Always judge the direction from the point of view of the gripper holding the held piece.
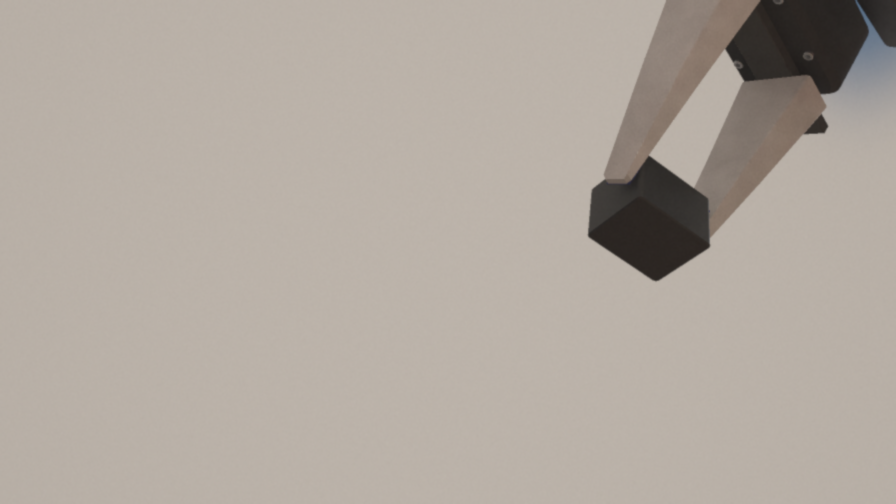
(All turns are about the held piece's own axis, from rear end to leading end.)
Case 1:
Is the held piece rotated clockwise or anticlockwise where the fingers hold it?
Clockwise
